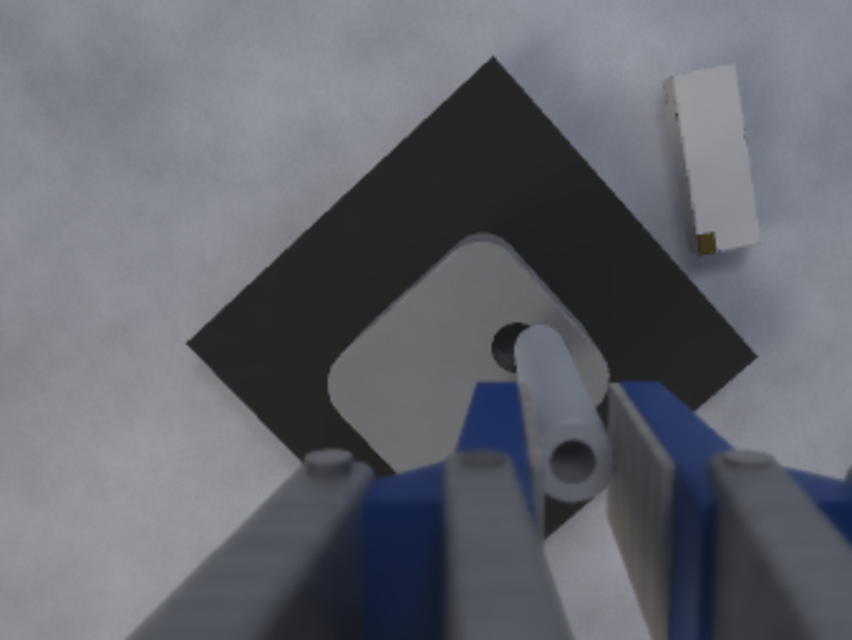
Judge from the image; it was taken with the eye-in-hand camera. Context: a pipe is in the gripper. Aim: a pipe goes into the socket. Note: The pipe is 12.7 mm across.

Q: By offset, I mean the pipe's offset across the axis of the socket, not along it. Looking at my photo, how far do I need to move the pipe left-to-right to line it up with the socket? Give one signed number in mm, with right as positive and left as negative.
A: -5 mm
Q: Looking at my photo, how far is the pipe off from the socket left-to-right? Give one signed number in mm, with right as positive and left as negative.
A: +5 mm
